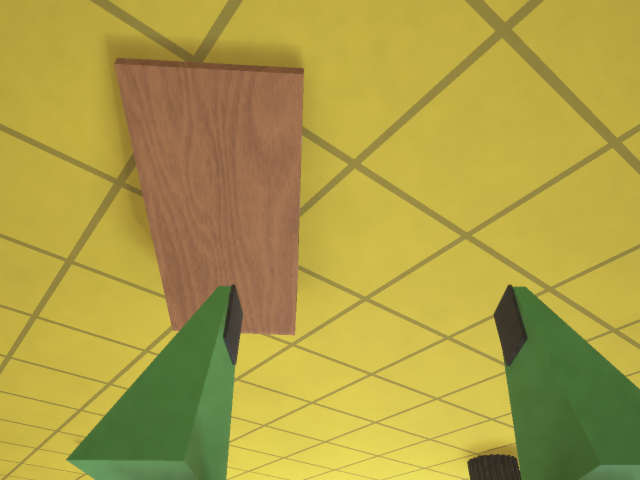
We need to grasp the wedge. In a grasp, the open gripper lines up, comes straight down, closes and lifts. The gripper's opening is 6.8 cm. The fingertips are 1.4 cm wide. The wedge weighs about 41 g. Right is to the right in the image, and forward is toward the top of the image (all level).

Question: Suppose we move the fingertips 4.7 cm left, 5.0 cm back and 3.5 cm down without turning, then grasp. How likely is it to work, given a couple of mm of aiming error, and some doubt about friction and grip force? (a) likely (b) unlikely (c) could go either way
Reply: a

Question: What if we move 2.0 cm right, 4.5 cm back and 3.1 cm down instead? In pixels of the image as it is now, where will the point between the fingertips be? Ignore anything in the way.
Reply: [409, 295]

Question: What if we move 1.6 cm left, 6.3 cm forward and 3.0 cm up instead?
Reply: [290, 222]

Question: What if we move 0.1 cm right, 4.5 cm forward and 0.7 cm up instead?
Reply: [396, 195]

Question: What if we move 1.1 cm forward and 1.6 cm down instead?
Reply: [369, 227]
